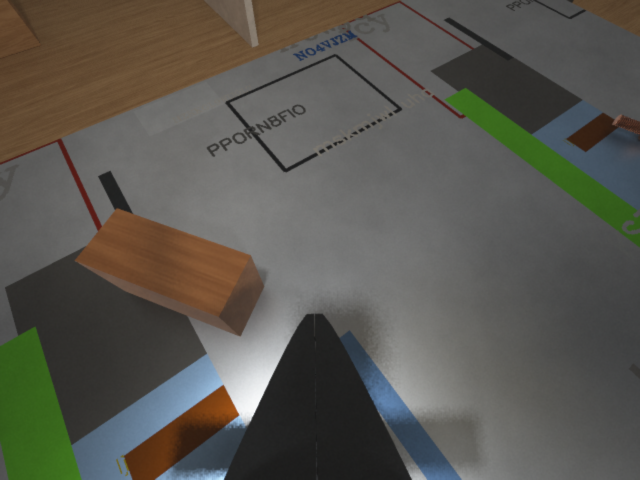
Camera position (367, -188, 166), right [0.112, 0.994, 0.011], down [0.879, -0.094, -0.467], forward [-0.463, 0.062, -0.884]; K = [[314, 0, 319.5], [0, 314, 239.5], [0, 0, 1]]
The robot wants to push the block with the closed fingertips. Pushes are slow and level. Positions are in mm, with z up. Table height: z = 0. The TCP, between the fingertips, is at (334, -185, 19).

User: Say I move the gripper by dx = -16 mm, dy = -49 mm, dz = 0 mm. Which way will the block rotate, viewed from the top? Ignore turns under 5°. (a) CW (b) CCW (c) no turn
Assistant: a
